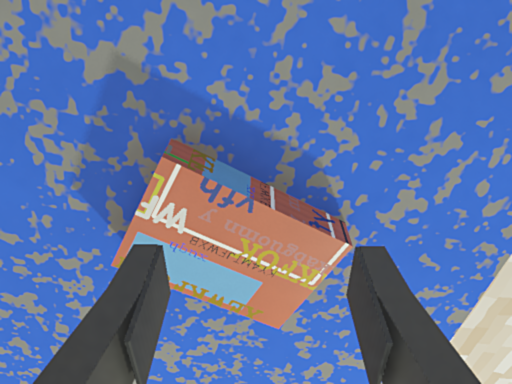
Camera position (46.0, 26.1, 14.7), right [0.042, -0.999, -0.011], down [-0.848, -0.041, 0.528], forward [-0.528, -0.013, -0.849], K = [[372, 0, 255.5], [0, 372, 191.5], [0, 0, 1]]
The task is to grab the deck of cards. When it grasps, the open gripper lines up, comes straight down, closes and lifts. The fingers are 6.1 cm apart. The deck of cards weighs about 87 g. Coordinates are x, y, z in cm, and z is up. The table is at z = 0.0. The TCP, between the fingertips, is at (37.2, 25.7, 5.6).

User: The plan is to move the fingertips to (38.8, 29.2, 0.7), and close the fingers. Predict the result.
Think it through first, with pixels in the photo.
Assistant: Open fingertips: (107, 157) and (251, 158)
Their height above the table: 0.7 cm
Way in: clear.
The fingers overlap it by 1.1 cm from their tips.
They meet a corner or a slope.
That's too steep for friction to hold.
Answer: It slips out as the fingers close.

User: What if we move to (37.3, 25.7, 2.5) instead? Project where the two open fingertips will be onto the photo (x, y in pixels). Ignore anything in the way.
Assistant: (183, 214) and (334, 215)

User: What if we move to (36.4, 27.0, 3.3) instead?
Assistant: (148, 243) and (302, 244)

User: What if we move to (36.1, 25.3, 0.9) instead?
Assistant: (201, 215) and (334, 216)

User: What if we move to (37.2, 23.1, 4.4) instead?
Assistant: (247, 248) and (416, 250)

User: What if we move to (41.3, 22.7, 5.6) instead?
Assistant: (264, 164) and (485, 165)

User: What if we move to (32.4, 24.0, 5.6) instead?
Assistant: (219, 359) and (371, 361)

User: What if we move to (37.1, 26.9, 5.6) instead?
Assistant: (134, 270) and (316, 272)

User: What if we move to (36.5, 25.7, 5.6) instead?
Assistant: (169, 284) and (346, 286)
